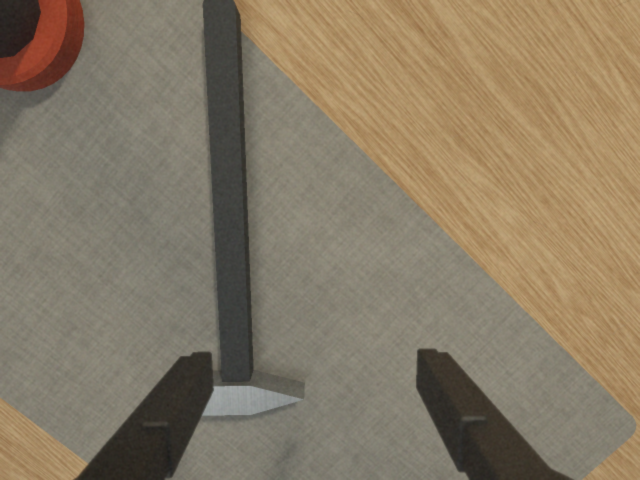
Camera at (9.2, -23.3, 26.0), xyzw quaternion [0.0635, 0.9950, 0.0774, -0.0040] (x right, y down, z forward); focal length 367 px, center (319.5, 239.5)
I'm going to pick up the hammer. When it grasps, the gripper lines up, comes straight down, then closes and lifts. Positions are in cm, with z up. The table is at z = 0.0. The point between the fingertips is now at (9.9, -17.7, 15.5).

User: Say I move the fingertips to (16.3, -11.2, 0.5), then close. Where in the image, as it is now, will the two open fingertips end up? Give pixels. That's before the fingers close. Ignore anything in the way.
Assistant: (197, 360) and (281, 358)

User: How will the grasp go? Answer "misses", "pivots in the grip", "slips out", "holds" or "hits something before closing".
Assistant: holds

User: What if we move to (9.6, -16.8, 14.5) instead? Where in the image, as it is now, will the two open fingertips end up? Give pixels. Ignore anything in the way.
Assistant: (236, 378) and (419, 375)
